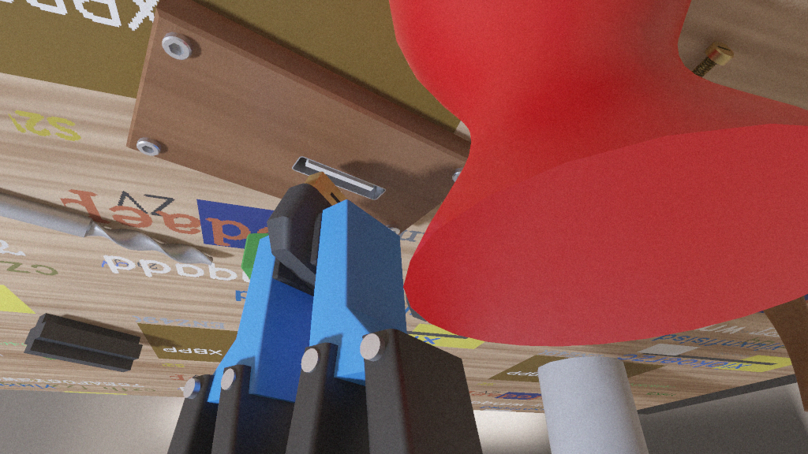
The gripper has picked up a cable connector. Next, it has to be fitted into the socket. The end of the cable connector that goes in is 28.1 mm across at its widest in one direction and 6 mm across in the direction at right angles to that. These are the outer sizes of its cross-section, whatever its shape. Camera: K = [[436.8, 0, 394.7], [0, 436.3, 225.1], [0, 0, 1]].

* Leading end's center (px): x=346, y=207
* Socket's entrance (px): x=340, y=179
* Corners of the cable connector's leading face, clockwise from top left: x=308, y=175, x=322, y=170, x=381, y=236, x=367, y=239
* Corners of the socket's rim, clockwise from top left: x=301, y=156, x=385, y=189, x=375, y=199, x=292, y=168
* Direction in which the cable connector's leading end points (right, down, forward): [0.32, -0.74, 0.59]
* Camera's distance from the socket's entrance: 13.5 cm
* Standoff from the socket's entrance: 10.5 mm
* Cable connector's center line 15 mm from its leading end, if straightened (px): x=343, y=252
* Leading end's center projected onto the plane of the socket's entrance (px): x=348, y=178
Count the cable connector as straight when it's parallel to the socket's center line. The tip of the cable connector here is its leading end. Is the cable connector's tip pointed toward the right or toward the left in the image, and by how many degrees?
Toward the right, 20°
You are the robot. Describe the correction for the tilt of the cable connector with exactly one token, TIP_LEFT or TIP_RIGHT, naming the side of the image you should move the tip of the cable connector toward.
TIP_LEFT
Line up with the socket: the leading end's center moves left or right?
Left
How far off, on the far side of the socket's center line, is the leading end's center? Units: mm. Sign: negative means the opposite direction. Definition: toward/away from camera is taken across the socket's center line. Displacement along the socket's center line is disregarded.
-0.6
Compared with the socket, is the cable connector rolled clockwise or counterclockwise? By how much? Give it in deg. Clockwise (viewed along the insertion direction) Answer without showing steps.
20° clockwise
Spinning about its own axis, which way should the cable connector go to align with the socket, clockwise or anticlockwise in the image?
It should go anticlockwise.
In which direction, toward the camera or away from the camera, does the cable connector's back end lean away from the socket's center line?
Toward
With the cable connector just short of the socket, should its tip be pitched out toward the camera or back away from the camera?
Out toward the camera
